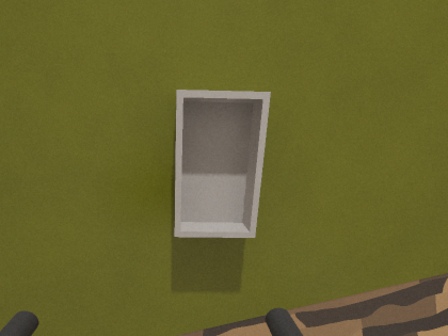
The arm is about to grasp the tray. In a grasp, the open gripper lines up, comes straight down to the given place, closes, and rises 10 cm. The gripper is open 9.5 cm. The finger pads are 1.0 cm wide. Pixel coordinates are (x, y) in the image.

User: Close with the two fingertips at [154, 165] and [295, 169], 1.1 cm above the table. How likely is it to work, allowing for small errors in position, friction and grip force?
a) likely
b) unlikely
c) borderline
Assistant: c
